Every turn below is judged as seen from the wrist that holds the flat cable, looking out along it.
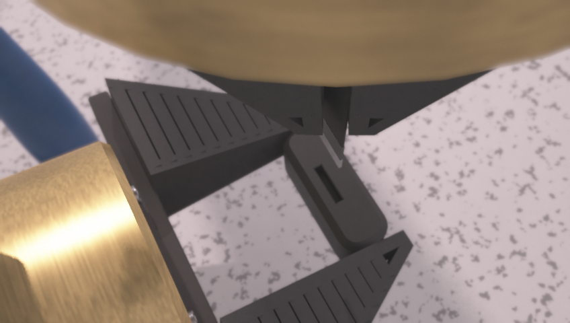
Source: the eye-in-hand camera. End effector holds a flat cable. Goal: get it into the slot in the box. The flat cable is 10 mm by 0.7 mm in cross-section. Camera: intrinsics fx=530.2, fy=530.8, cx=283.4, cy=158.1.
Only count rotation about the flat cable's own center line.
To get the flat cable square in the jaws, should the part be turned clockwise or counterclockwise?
Clockwise
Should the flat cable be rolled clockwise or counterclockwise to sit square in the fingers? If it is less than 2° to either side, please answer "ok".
Clockwise
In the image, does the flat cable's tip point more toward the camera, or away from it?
Away
